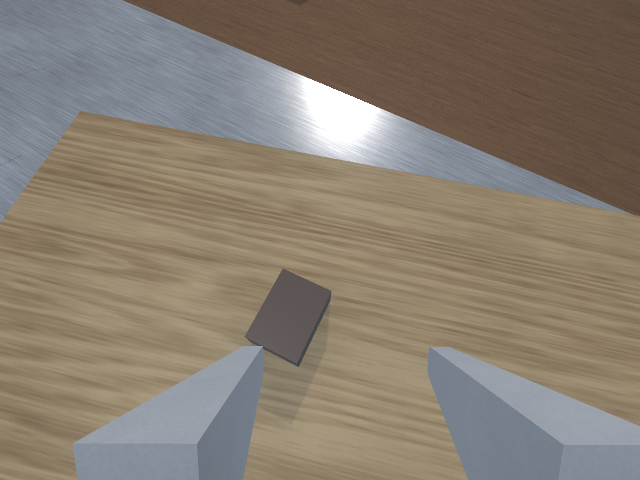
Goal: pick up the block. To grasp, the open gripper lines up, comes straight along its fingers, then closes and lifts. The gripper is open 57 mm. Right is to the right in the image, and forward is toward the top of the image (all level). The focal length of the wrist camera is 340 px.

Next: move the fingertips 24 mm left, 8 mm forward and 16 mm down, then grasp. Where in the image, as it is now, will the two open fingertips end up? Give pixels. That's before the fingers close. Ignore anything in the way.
(210, 341) and (353, 341)

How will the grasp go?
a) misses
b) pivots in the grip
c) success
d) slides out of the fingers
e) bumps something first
a

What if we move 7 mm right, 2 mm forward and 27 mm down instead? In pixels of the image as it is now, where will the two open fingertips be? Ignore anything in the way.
(290, 360) and (426, 360)

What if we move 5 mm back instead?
(262, 374) and (430, 375)

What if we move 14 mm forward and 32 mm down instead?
(275, 333) and (402, 334)

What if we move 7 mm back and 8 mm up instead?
(258, 380) and (438, 380)

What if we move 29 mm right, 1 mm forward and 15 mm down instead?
(344, 360) and (490, 360)

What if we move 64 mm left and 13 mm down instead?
(98, 362) and (248, 363)

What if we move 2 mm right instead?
(270, 359) and (434, 359)
